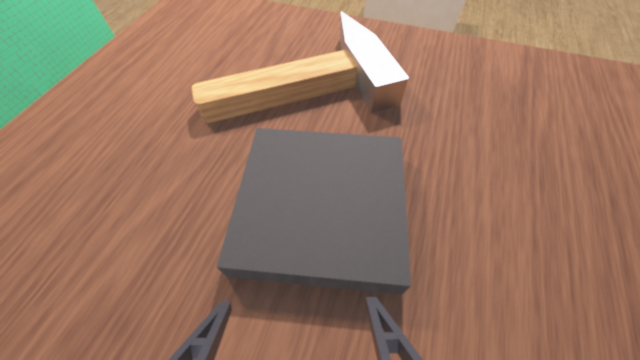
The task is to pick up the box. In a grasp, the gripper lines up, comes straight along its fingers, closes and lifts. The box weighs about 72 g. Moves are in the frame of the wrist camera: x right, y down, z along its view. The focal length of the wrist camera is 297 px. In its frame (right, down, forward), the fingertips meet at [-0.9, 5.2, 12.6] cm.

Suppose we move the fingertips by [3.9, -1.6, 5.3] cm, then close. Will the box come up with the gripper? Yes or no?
No
